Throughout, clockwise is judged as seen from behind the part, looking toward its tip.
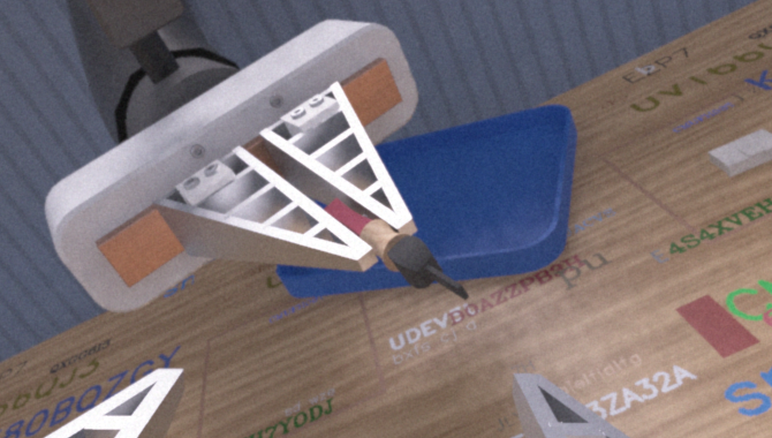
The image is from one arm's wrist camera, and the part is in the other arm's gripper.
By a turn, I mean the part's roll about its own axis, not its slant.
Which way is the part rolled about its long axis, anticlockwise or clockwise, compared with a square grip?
clockwise

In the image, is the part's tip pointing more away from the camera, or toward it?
toward
